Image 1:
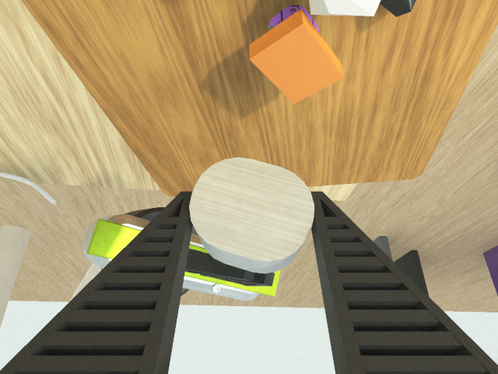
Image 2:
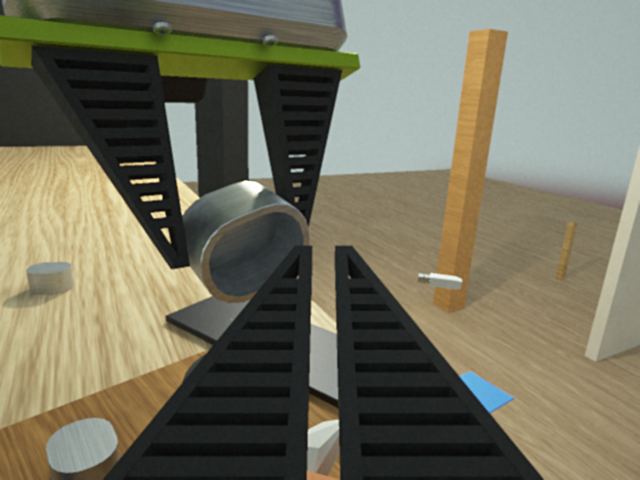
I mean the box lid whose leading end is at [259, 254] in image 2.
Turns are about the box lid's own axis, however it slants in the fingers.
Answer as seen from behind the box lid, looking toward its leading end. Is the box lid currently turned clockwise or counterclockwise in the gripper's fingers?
clockwise
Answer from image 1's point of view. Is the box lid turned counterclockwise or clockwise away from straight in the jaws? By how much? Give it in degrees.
16.6° clockwise
